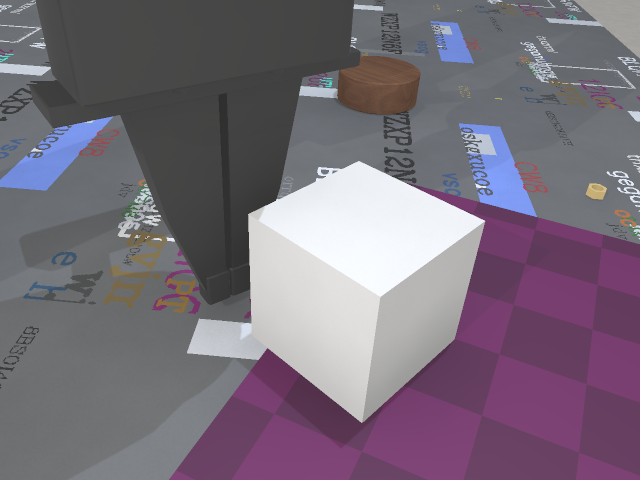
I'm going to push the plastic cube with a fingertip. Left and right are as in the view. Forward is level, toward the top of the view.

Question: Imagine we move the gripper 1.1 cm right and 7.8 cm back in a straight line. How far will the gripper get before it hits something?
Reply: About 1.8 cm
